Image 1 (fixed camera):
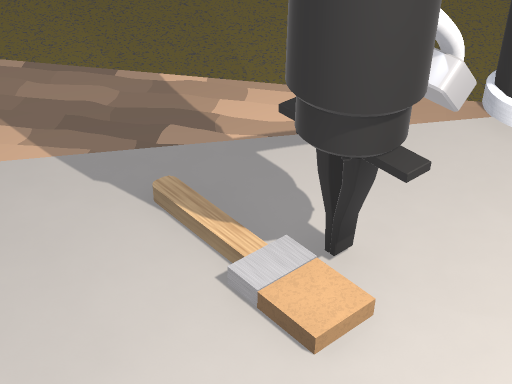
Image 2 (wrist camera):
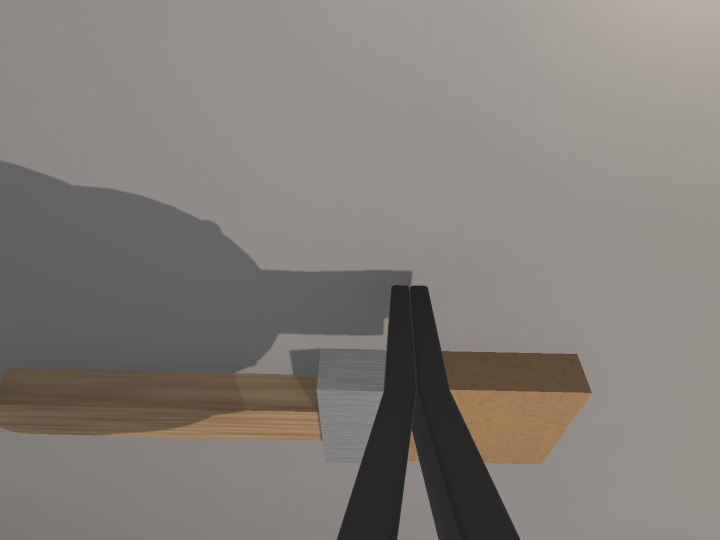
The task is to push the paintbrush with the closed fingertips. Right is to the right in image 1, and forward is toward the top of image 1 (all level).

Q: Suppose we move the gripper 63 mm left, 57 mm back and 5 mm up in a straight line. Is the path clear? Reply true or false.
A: false
